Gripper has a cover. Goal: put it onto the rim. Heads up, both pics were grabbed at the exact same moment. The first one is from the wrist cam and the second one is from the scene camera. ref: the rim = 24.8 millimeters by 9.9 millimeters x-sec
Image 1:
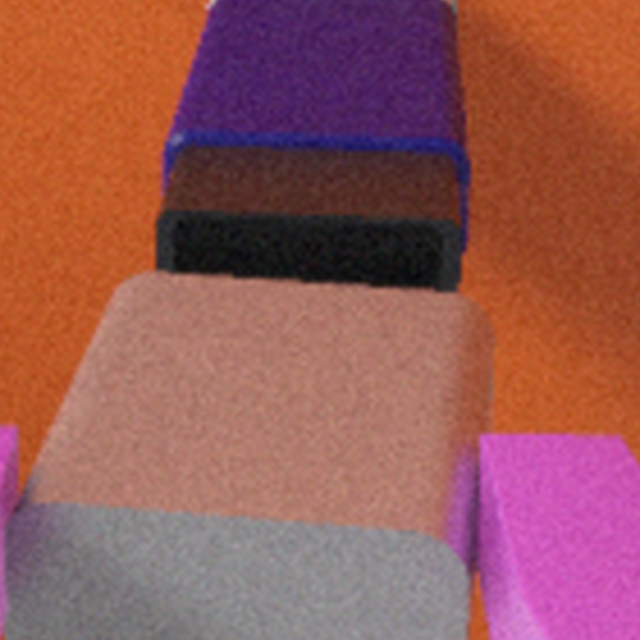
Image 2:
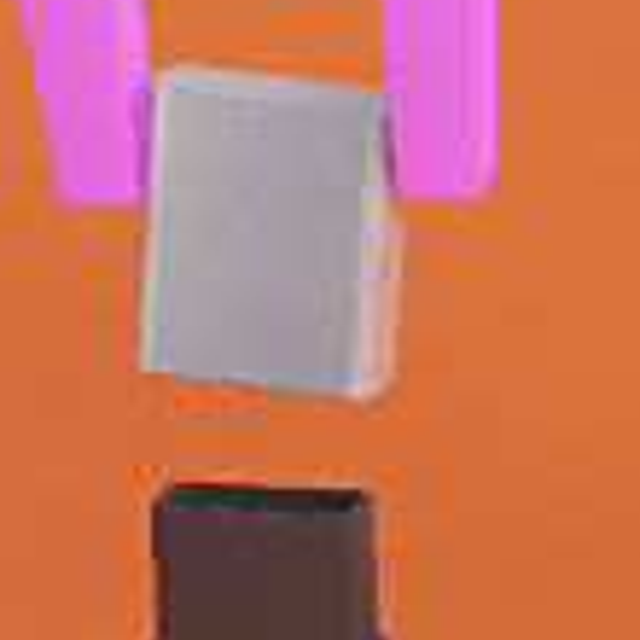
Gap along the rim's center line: 15 mm
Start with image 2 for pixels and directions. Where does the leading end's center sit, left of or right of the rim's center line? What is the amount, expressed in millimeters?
0 mm
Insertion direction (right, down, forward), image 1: [0.05, -0.24, 0.97]
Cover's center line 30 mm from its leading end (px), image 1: (239, 587)
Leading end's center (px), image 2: (262, 373)
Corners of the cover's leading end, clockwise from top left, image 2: (124, 370), (156, 343), (398, 375), (371, 403)
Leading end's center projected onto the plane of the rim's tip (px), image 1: (307, 295)
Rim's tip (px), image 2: (262, 498)
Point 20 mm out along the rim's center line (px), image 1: (296, 369)
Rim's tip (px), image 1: (307, 272)
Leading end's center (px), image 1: (300, 365)
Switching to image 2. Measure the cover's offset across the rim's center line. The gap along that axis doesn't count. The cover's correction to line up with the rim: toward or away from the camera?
Toward
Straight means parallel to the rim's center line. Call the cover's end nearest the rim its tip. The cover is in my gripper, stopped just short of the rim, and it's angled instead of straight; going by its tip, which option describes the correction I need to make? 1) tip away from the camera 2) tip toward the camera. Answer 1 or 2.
1
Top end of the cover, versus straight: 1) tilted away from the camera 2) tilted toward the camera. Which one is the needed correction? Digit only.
2
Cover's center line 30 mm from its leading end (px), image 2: (280, 117)
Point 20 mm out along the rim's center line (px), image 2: (257, 332)
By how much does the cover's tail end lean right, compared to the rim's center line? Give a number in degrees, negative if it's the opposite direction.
6
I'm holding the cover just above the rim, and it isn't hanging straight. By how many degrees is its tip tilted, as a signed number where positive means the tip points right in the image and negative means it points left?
-6°
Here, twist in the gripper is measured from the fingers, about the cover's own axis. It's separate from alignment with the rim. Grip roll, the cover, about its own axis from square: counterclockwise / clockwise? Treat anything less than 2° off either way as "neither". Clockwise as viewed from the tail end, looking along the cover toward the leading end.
neither
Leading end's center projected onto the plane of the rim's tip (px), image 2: (266, 493)
